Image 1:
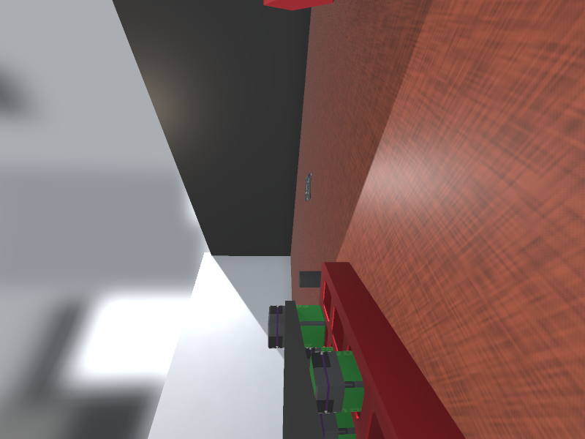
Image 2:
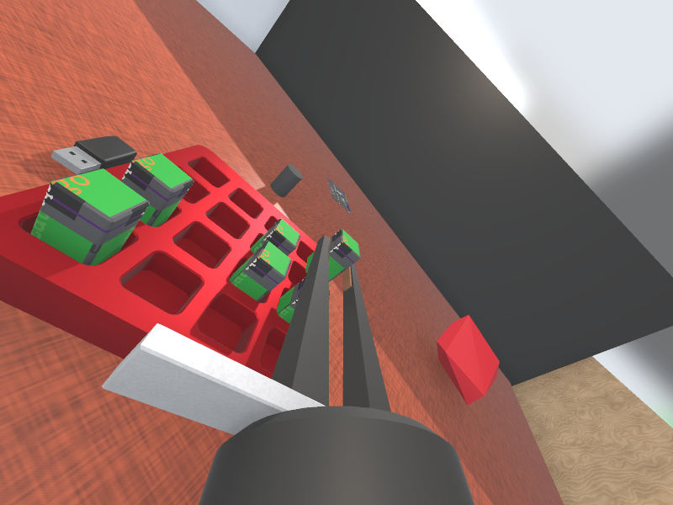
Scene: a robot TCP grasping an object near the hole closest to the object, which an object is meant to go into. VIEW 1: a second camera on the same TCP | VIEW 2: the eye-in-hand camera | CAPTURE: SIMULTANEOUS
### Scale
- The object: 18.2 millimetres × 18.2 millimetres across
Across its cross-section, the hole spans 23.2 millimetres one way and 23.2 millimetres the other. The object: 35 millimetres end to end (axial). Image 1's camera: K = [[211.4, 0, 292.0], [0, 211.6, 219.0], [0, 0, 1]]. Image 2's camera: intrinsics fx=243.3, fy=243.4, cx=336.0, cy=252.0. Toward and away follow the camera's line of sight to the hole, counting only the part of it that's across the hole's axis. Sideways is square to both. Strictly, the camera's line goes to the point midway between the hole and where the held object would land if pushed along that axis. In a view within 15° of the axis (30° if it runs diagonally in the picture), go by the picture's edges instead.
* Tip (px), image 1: (322, 325)
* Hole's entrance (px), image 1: (337, 330)
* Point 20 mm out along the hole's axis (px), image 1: (306, 331)
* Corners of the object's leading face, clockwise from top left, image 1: (321, 306), (326, 323), (324, 345), (319, 326)
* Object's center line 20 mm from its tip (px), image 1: (292, 325)
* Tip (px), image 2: (315, 271)
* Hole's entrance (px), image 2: (303, 278)
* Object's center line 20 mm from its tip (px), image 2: (335, 255)
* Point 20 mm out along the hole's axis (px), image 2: (322, 262)
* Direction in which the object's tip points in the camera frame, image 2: [-0.72, 0.58, 0.38]
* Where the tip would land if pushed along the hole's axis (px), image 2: (306, 278)
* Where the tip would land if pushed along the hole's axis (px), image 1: (336, 324)
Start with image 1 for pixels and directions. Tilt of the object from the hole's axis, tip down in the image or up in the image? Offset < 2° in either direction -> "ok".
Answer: ok
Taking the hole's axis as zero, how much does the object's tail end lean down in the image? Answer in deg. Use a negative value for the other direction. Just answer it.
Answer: 0
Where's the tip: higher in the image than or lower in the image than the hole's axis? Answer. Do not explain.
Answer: Higher
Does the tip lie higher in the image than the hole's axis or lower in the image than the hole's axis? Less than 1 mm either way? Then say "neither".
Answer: Higher
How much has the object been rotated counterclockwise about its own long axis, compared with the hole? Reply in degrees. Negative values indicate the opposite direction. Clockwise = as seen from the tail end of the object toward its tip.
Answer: 3
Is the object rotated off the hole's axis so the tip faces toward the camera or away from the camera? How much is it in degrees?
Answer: 0°
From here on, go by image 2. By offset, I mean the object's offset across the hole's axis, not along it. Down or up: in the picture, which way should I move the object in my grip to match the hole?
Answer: up
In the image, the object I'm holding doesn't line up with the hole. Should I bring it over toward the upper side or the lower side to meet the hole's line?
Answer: upper
